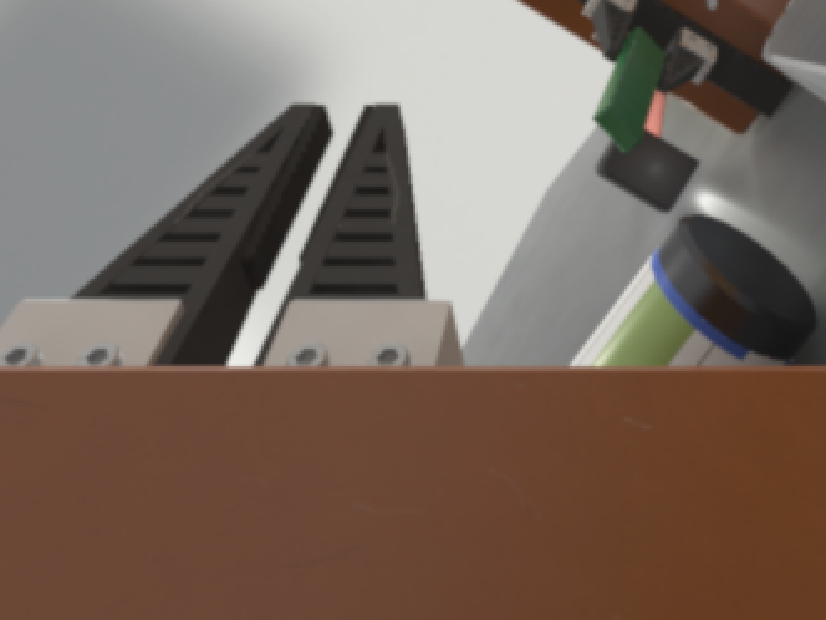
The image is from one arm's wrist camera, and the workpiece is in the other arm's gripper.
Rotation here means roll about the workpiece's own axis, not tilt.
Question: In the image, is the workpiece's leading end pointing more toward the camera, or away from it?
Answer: Toward
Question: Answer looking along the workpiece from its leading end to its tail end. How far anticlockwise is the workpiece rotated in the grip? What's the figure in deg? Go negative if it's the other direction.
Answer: -17
